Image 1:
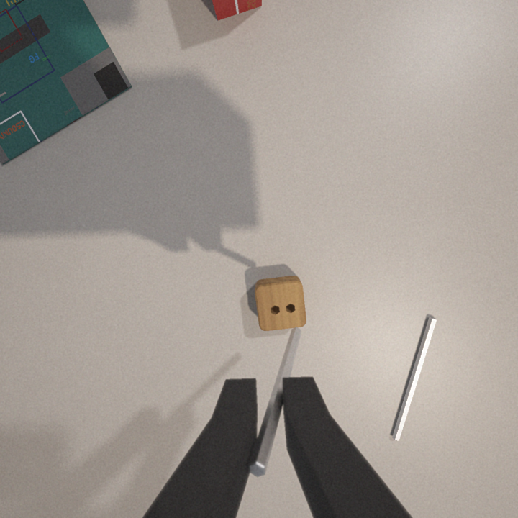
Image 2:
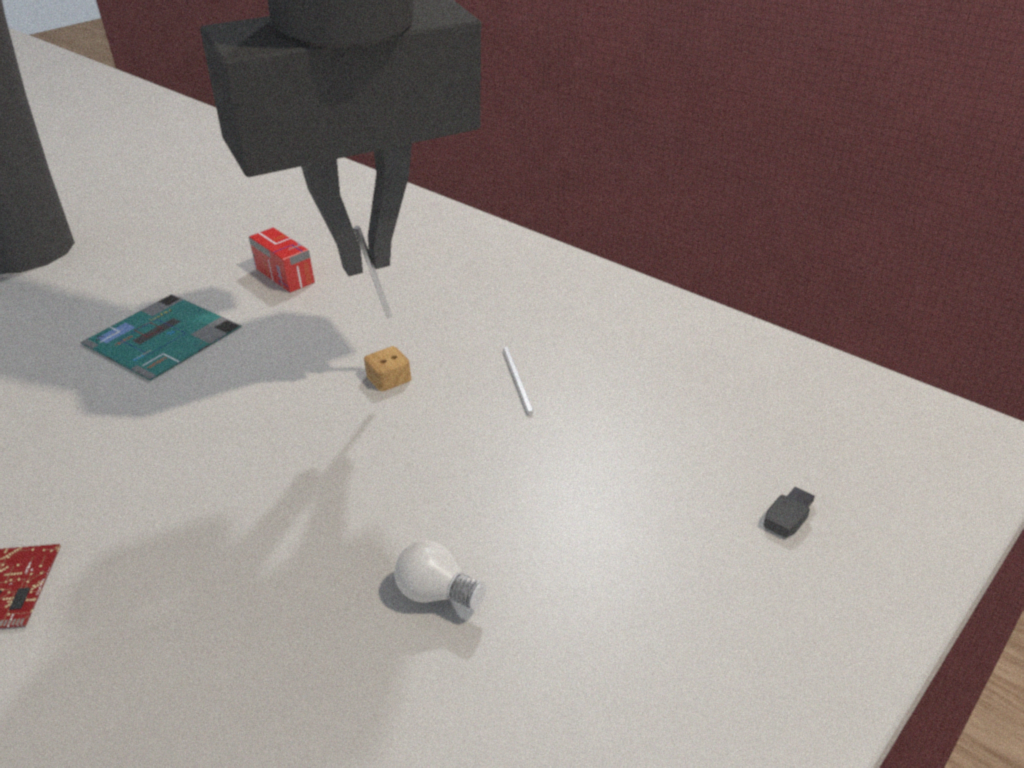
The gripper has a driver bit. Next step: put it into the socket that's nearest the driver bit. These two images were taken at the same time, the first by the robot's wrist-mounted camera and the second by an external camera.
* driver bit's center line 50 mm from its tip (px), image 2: [367, 256]
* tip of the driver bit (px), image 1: [296, 331]
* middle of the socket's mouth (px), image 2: [393, 357]
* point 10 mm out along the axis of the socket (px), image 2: [392, 344]
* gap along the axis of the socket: 32.3 mm
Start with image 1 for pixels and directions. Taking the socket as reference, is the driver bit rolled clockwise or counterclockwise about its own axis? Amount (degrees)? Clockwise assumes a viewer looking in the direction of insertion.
Can't tell exactly from this view: somewhere between 10 degrees clockwise and 19 degrees counterclockwise. I'd look again from closer, or from another side.
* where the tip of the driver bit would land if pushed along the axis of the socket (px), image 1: [291, 309]
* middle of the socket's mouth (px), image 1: [290, 308]
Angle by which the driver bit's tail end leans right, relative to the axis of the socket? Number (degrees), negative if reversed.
-13
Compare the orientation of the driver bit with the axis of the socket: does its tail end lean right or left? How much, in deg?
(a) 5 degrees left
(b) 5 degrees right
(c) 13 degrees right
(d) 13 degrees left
d
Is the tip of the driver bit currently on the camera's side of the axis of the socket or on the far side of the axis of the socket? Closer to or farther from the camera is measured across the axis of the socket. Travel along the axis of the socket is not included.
far side
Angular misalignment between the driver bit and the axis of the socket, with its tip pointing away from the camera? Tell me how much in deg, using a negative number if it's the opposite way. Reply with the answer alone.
-4
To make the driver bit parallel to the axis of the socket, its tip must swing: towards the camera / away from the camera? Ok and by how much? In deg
away, 4 degrees
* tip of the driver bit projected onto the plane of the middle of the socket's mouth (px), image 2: [394, 357]
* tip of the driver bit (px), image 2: [389, 316]
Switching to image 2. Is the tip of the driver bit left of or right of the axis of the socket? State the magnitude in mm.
right, 0.6 mm
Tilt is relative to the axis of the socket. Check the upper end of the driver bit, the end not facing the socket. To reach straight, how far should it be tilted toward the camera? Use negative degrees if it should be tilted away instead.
-10°
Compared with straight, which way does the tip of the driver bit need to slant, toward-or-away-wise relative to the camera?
Toward the camera
